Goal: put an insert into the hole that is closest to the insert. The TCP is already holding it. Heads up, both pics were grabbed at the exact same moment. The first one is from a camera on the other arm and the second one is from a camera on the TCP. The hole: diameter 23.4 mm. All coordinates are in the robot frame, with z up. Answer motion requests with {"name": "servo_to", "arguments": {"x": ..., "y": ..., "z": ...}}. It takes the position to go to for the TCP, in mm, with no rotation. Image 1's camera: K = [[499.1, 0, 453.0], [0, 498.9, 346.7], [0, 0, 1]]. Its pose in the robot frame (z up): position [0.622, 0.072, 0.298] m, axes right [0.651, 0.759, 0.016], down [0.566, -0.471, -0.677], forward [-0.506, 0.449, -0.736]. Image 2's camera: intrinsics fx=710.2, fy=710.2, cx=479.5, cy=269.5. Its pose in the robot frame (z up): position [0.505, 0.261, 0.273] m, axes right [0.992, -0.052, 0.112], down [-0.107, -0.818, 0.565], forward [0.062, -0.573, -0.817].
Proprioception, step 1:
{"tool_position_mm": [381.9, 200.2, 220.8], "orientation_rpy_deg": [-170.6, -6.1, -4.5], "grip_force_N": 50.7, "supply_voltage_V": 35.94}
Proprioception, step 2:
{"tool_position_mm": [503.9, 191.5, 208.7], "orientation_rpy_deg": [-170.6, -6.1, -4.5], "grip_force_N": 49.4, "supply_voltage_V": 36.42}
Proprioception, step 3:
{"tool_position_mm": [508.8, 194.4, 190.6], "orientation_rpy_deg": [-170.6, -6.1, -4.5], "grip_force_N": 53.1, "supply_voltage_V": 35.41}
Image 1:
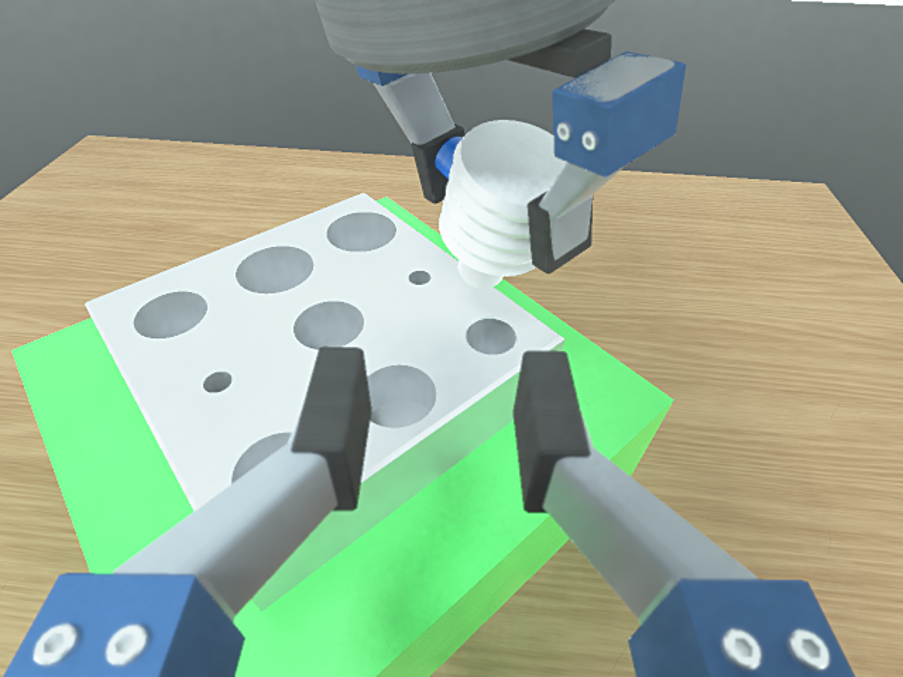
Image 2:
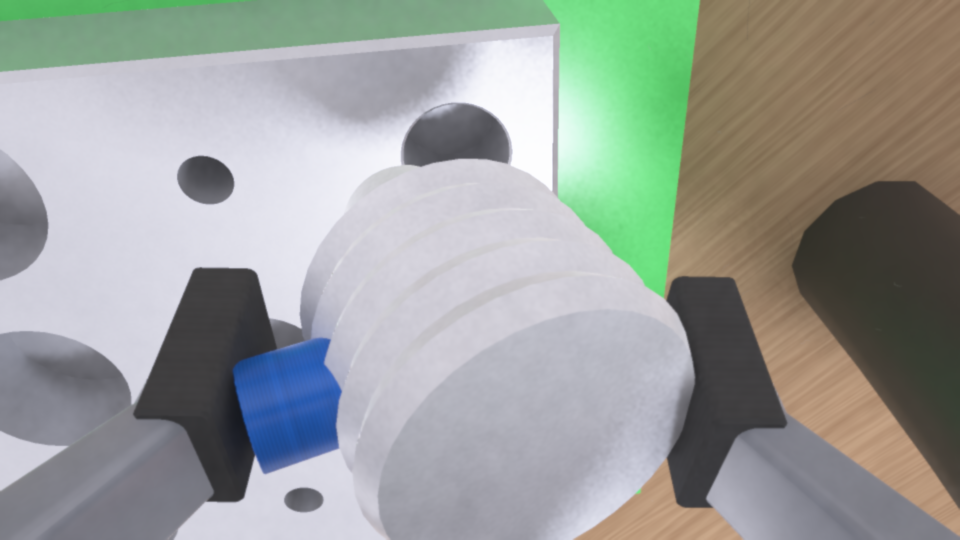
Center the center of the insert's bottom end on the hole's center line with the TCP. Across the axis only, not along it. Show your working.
Now at [508.8, 194.4, 190.6]
Move by [13.1, -3.2, 0.0]
x: 508.8 + 13.1 = 521.9
y: 194.4 - 3.2 = 191.2
z: 190.6 + 0.0 = 190.6
=> {"name": "servo_to", "arguments": {"x": 521.9, "y": 191.2, "z": 190.6}}
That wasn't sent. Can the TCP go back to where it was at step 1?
{"name": "servo_to", "arguments": {"x": 381.9, "y": 200.2, "z": 220.8}}
